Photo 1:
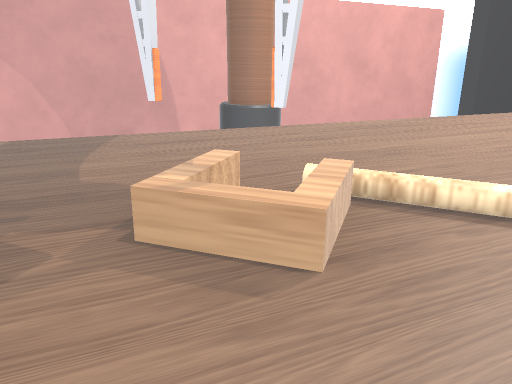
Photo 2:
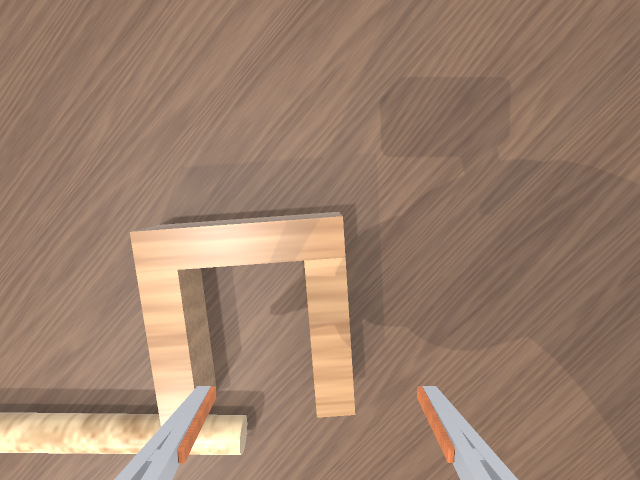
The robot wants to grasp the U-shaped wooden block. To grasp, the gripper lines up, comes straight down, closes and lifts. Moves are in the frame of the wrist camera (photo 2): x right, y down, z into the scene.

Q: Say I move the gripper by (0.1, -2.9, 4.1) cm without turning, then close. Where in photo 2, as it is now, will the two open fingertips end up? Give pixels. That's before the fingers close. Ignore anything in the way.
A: (246, 282) and (391, 283)

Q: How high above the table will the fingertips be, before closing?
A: 0.9 cm

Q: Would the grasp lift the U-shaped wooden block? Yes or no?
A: Yes

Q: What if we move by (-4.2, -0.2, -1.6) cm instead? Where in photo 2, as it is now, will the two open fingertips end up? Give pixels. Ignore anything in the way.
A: (42, 410) and (277, 409)
